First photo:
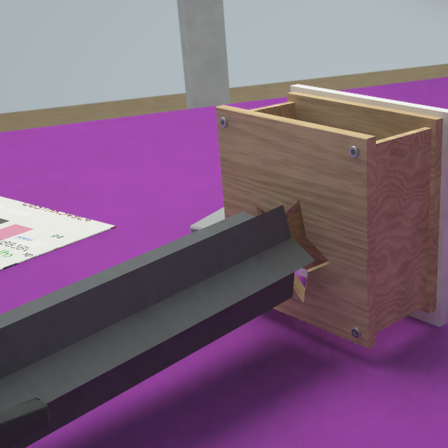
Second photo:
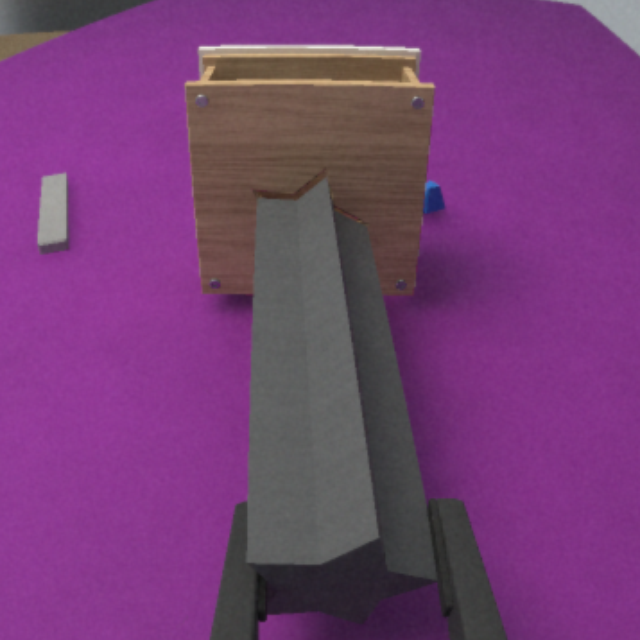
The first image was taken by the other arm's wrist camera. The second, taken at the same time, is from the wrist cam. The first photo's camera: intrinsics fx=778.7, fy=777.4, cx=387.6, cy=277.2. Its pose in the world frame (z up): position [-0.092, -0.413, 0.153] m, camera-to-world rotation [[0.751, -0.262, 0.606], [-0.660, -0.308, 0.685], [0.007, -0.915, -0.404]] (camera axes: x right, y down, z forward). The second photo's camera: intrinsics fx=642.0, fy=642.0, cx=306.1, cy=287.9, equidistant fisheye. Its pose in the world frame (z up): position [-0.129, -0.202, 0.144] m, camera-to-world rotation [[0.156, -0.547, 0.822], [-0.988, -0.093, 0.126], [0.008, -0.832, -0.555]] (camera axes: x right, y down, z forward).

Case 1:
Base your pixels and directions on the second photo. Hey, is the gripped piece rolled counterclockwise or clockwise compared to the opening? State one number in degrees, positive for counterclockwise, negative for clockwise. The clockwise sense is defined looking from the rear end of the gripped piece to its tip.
0

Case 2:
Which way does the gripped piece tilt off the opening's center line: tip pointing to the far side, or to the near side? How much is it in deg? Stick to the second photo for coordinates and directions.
3 degrees to the near side

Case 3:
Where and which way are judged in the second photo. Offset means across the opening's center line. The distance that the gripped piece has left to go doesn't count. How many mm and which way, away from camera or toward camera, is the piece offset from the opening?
2.4 mm toward the camera.

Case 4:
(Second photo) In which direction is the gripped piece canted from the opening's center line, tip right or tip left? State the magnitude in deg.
3 degrees left

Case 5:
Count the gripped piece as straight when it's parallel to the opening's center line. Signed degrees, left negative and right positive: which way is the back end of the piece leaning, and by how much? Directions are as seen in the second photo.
+3°
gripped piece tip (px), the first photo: (276, 248)
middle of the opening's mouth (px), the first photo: (288, 248)
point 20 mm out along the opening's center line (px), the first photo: (250, 263)
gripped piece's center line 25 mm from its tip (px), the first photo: (228, 272)
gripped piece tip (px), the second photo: (307, 227)
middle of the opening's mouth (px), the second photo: (305, 223)
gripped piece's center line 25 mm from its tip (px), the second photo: (310, 270)
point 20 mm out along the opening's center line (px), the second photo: (305, 252)
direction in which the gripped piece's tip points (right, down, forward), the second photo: [-0.04, -0.60, 0.80]
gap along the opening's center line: 7.3 mm
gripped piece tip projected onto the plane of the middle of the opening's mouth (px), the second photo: (307, 217)
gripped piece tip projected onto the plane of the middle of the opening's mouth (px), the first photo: (289, 243)

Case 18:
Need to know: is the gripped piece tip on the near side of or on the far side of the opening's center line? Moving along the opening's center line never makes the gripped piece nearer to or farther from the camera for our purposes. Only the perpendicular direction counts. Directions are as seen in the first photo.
near side

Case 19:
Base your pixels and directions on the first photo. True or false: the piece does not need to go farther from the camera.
False

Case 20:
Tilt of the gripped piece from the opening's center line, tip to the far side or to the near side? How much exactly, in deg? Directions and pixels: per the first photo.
1 degree to the far side
